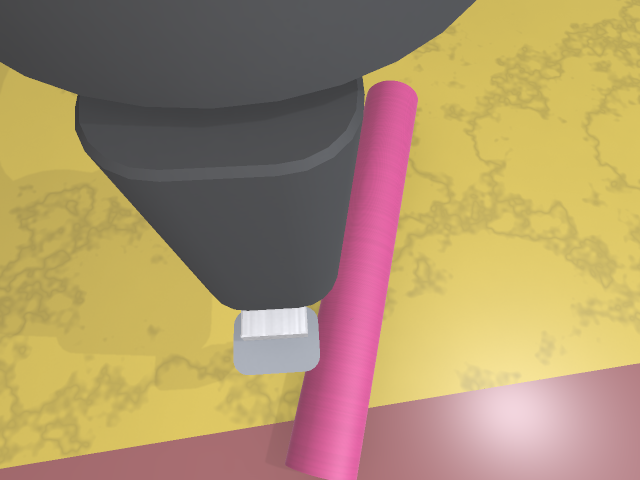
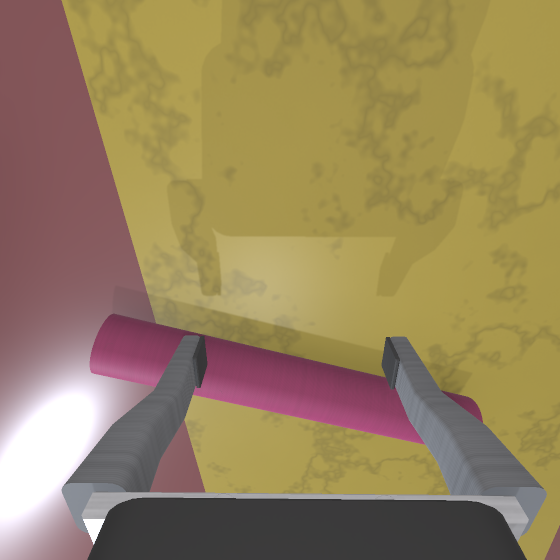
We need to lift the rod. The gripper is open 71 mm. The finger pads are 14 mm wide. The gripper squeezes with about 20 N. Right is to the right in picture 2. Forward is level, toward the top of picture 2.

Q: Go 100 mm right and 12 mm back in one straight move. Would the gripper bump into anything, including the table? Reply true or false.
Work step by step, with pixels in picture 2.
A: Path of the gripper's tip: (294, 350) to (536, 374)
Height above the table: 30 mm to 30 mm
Nothing is in the way.
Answer: false
